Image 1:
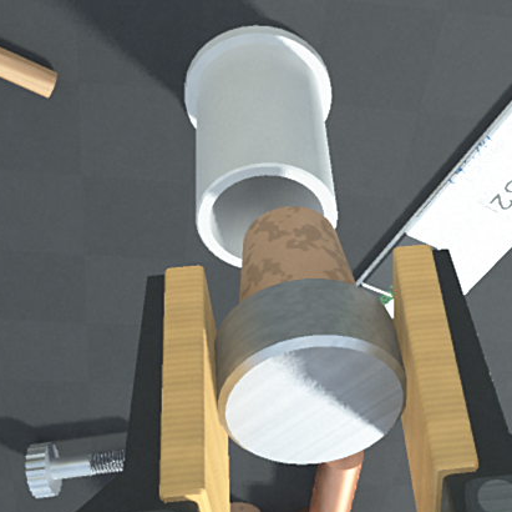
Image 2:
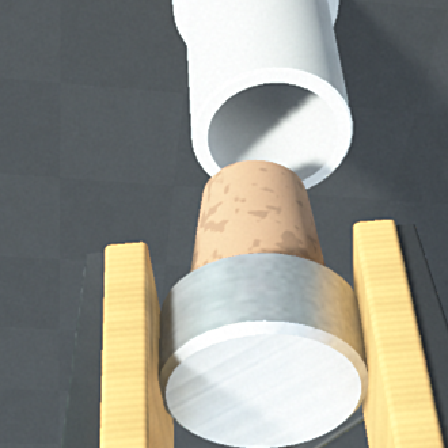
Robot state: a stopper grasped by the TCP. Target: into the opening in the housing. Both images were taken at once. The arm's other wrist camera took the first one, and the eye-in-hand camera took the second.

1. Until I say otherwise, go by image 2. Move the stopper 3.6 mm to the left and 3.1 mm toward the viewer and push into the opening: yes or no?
No. That move goes the wrong way. Swing the stopper's rear end 2° to the right and 2° toward the viewer, pivoting on its leading end. Move the stopper 3.6 mm to the right and 3.1 mm toward the viewer. Then guide it straight in.
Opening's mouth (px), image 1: (267, 221)
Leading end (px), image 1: (290, 244)
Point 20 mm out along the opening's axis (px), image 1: (273, 307)
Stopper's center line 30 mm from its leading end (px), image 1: (311, 383)
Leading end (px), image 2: (255, 199)
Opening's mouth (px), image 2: (273, 137)
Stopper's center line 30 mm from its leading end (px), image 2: (262, 365)
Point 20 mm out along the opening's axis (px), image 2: (284, 230)
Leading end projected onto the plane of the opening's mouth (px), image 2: (250, 156)
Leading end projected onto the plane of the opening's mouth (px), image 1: (286, 204)
